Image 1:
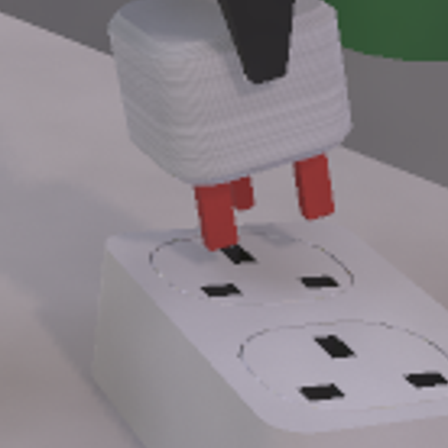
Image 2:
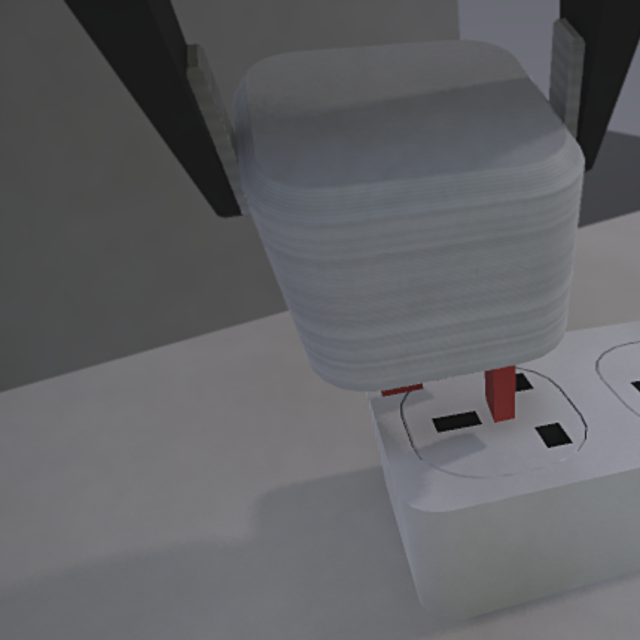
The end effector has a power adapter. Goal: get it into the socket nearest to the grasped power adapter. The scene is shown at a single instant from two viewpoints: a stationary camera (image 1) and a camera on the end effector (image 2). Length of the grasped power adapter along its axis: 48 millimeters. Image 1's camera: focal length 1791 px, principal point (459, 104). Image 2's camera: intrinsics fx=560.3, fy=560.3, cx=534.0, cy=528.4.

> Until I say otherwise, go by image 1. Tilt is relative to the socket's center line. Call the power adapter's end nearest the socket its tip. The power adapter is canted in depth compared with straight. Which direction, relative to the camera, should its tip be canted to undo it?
Toward the camera

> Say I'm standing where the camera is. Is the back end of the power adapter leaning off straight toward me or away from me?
Toward

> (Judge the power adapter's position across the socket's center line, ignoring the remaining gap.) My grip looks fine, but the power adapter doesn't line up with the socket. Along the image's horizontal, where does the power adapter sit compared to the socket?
To the left of it.

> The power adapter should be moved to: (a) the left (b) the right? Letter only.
b

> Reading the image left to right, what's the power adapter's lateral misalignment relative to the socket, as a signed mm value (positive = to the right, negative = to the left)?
-1 mm

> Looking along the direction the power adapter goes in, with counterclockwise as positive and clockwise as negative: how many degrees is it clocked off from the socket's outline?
-2°

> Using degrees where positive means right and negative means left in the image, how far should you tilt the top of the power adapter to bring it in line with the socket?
15°

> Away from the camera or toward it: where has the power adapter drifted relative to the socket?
Away from it
